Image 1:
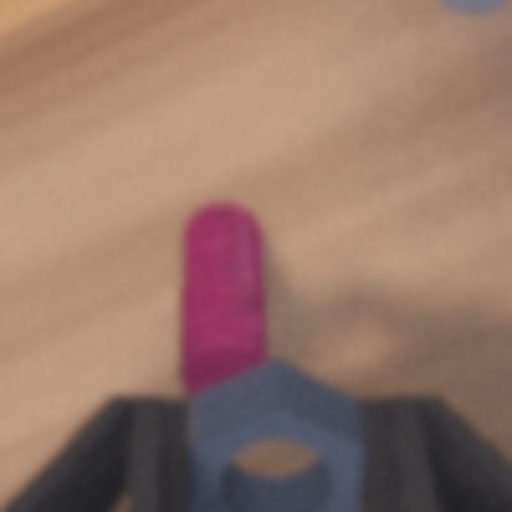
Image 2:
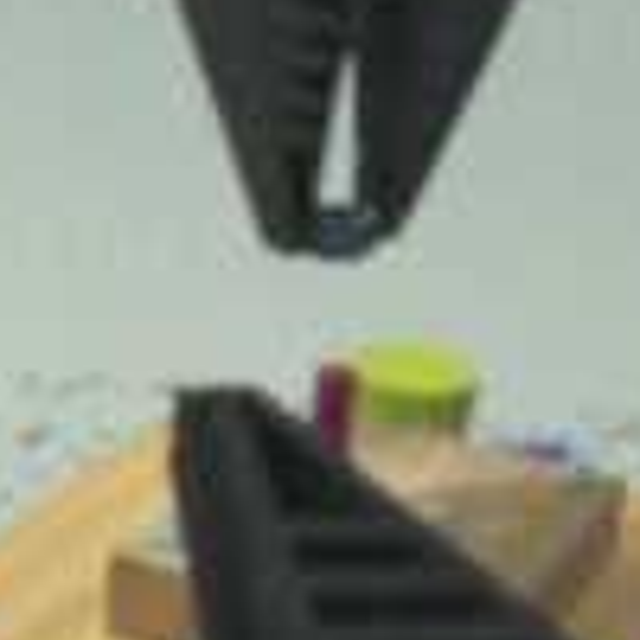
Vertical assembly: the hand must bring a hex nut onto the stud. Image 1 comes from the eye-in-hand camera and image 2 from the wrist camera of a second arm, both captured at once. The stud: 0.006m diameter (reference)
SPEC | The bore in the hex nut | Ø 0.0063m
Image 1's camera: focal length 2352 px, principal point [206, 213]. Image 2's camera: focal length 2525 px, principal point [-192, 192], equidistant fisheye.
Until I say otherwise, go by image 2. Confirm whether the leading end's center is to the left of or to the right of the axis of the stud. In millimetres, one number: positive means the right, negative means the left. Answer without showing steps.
-2
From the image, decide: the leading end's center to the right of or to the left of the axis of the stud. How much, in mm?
2 mm left
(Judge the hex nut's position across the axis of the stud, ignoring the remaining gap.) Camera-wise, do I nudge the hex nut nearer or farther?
nearer
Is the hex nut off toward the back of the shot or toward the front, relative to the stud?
Toward the back
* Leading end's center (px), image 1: [273, 432]
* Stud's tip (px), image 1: [223, 376]
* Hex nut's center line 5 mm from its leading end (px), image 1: [275, 484]
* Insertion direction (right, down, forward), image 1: [0.00, -0.51, 0.86]
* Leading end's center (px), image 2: [334, 250]
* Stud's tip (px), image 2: [336, 370]
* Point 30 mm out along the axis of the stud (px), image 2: [356, 147]
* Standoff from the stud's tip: 14 mm
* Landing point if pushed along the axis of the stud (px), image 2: [325, 352]
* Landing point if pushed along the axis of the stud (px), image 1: [268, 301]
